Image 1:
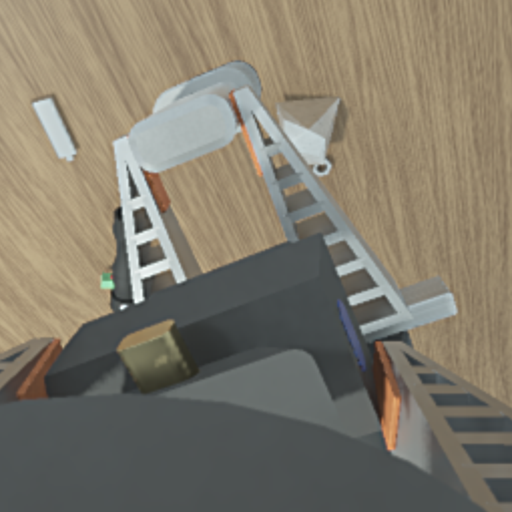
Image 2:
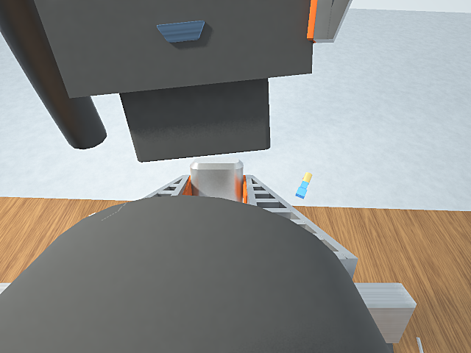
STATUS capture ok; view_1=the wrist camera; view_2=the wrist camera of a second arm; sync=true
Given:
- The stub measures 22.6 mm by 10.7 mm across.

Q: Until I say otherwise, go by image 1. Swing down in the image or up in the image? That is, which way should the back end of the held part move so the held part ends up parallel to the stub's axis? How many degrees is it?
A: 2° up
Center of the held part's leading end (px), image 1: (238, 309)
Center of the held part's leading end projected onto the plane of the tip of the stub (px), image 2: (209, 200)

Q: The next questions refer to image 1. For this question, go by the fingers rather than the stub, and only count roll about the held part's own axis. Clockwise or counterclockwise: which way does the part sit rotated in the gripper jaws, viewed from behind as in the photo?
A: Counterclockwise

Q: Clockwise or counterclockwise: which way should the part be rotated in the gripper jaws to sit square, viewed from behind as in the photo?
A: Clockwise
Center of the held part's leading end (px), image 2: (206, 144)

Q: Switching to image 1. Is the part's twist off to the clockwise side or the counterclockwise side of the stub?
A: counterclockwise
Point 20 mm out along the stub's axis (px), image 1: (166, 150)
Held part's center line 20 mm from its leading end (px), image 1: (223, 355)
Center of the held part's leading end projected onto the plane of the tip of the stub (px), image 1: (242, 280)

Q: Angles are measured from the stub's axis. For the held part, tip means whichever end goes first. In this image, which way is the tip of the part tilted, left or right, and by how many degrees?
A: Right, 5 degrees

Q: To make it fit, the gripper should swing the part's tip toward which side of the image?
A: Left
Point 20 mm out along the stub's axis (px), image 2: (214, 111)

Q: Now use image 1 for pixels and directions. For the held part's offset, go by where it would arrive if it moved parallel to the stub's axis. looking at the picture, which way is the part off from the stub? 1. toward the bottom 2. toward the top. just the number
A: 1

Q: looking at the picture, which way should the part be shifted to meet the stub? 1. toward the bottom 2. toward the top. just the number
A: 2
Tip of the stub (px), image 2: (216, 160)
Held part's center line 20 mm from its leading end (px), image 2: (194, 60)
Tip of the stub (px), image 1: (180, 135)

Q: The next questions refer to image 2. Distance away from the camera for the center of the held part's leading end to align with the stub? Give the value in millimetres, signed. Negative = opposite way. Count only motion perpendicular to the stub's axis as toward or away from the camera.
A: +33.2

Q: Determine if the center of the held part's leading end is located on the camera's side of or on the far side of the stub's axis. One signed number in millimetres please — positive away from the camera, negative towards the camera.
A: -33.2
